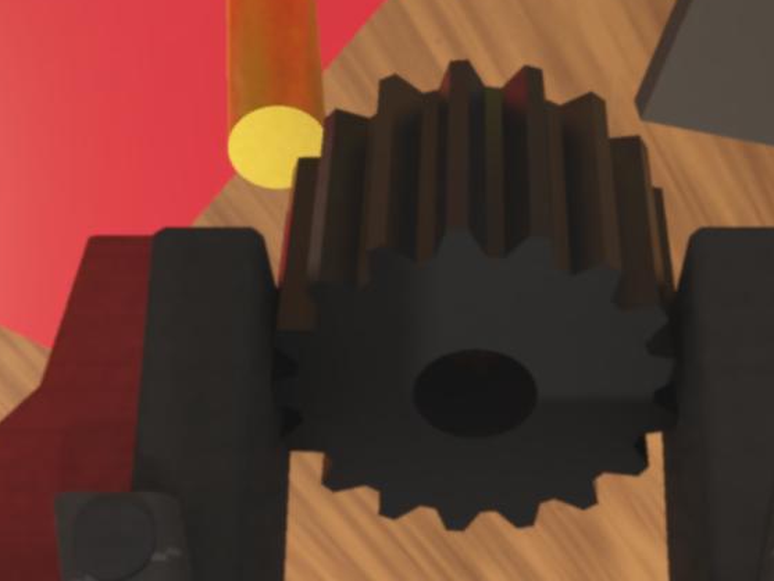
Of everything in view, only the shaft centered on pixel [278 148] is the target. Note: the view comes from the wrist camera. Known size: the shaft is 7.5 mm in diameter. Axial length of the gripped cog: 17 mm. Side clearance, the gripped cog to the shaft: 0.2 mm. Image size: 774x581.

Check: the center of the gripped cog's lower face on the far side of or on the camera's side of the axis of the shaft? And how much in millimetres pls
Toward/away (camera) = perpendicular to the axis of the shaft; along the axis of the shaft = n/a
Camera's side, 0.6 mm

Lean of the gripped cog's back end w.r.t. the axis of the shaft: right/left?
Left

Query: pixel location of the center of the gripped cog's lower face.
[475, 220]

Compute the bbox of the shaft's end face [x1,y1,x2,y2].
[228, 106, 328, 188]

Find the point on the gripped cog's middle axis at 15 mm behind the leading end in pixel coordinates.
[475, 367]

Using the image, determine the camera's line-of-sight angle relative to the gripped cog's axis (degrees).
38.5°

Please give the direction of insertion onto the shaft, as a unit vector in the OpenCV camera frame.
[-0.11, -0.70, 0.70]

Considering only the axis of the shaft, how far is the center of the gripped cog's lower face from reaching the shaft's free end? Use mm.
12.0 mm

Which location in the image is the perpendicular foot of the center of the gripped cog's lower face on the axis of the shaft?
[283, 248]

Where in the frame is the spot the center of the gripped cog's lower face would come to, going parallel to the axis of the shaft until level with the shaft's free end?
[457, 122]

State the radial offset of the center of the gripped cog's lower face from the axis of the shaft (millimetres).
13.6 mm
